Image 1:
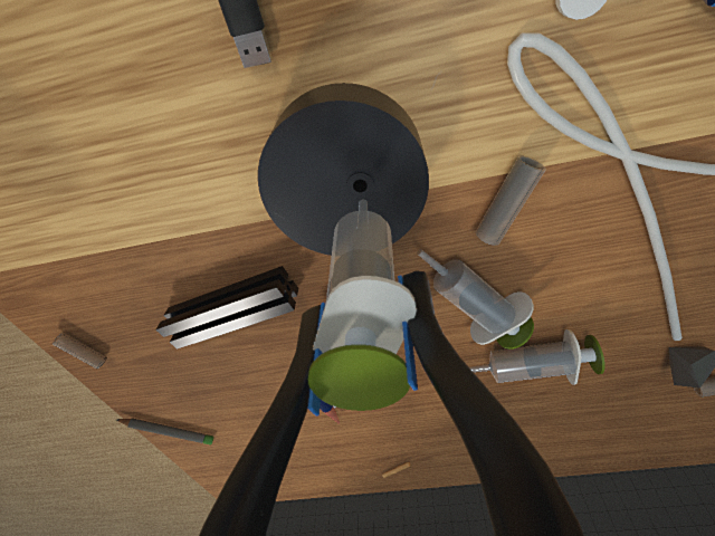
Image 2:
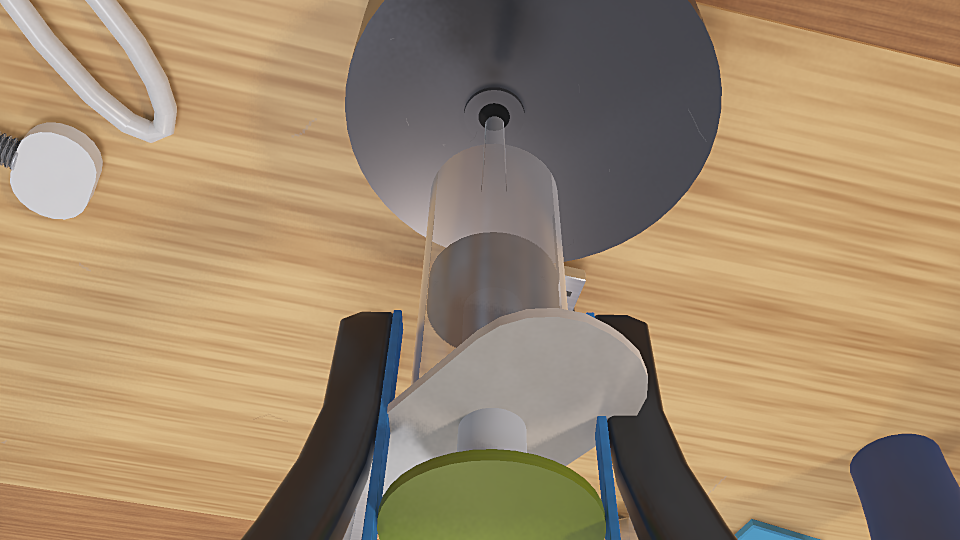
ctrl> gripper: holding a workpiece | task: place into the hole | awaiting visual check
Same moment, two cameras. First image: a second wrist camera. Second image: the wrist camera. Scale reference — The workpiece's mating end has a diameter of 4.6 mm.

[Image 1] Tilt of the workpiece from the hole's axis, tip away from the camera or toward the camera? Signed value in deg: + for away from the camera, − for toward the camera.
0
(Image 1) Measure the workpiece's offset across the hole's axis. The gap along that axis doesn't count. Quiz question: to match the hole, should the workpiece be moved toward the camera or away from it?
Toward it
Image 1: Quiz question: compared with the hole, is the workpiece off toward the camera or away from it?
Away from it
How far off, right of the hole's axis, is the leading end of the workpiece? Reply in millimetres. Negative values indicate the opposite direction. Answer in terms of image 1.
1.6
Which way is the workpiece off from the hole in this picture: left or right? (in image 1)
right
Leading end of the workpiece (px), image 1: [363, 203]
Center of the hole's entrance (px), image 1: [360, 186]
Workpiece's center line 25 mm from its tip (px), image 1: [362, 235]
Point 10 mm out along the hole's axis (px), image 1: [359, 197]
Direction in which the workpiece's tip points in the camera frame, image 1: [0.02, -0.63, 0.78]
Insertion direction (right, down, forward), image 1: [0.02, -0.63, 0.78]
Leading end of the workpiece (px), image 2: [494, 124]
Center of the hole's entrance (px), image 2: [494, 117]
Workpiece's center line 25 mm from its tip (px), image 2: [494, 199]
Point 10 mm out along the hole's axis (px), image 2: [493, 143]
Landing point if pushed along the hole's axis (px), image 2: [494, 101]
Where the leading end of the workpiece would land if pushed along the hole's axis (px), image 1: [363, 192]
